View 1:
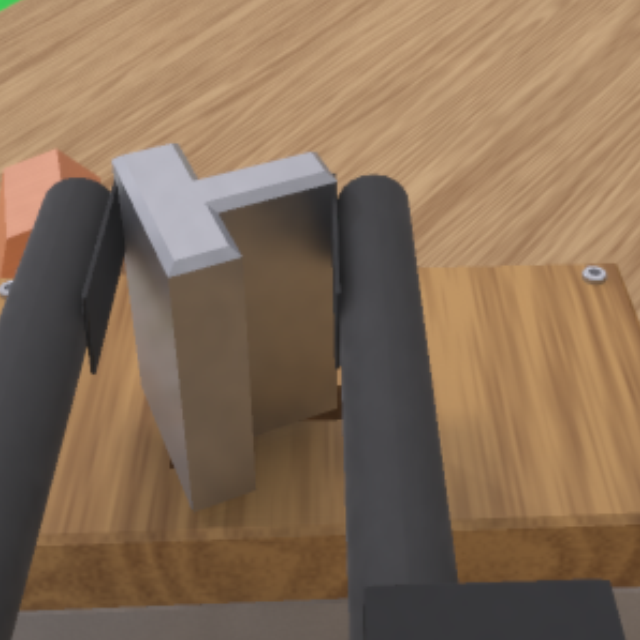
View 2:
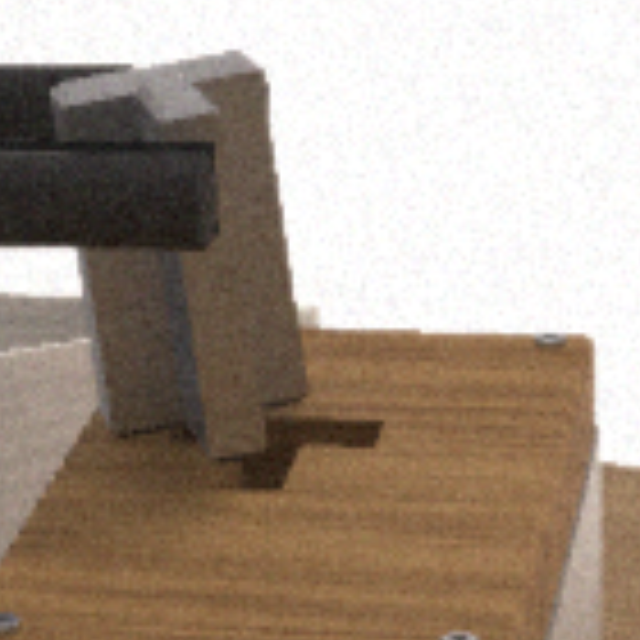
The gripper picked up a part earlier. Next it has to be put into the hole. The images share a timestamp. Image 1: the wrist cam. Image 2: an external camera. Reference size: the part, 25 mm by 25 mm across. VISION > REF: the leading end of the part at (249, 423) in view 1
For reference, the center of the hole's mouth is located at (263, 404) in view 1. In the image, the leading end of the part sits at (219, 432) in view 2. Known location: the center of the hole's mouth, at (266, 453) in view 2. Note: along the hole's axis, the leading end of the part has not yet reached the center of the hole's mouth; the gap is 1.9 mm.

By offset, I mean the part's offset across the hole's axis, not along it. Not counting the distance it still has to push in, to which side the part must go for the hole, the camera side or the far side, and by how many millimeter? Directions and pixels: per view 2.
To the camera side, 2.9 mm.

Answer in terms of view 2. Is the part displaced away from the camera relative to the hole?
Yes

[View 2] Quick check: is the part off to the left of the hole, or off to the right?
It's off to the left.

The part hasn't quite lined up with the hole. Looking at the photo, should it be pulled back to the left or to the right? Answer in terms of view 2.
It should be pulled back to the right.

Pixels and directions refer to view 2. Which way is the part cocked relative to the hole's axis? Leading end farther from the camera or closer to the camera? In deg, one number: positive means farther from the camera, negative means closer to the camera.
-1

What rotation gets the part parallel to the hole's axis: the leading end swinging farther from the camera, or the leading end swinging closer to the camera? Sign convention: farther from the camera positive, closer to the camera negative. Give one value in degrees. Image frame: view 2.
1

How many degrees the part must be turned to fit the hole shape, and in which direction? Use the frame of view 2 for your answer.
22° clockwise

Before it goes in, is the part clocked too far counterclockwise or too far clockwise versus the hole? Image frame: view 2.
counterclockwise

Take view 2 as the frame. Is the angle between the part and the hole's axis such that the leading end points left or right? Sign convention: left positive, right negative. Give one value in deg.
-6
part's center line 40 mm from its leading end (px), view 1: (236, 209)
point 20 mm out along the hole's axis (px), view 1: (257, 298)
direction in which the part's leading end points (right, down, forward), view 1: [-0.03, 0.83, 0.56]
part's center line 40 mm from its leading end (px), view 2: (172, 119)
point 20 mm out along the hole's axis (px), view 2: (261, 297)
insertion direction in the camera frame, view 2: [0.04, 0.96, 0.27]
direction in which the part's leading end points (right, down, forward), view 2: [0.15, 0.96, 0.26]
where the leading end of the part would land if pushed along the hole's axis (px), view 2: (219, 446)
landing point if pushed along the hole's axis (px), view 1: (249, 433)
